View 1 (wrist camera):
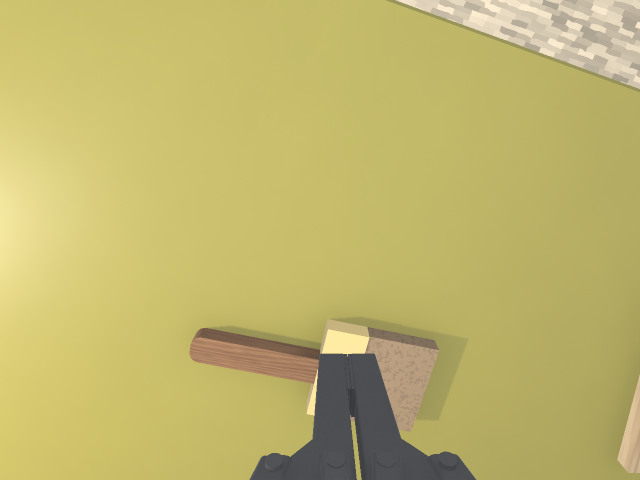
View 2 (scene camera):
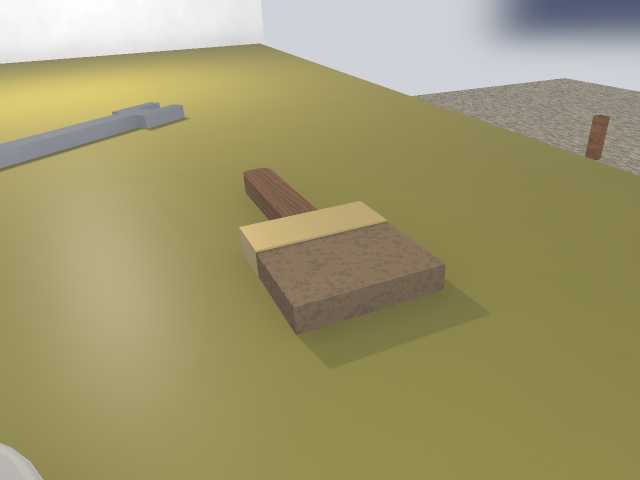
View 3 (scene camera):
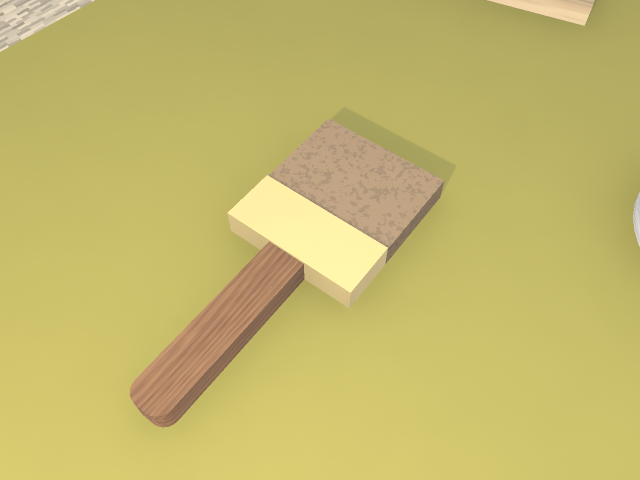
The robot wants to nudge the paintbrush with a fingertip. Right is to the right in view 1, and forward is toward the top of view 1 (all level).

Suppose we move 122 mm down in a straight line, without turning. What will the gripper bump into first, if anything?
The table
